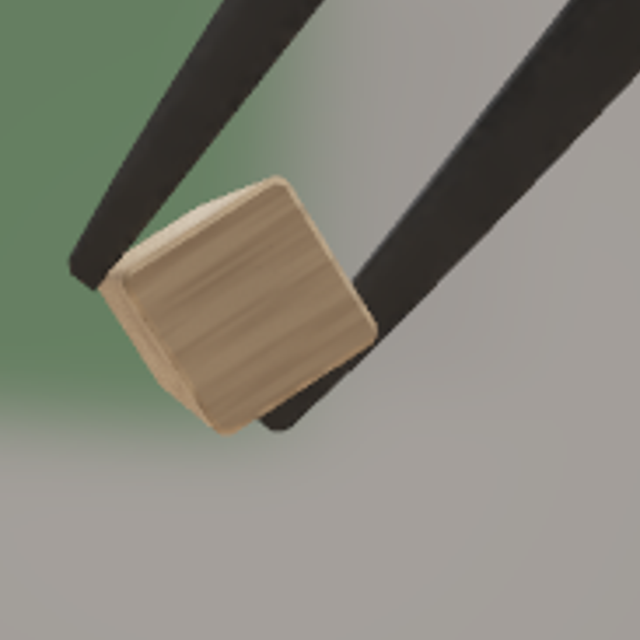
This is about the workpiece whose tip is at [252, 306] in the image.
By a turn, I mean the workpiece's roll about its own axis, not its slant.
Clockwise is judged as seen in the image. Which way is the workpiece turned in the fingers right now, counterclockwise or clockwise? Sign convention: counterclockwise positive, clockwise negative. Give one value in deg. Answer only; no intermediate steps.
-19
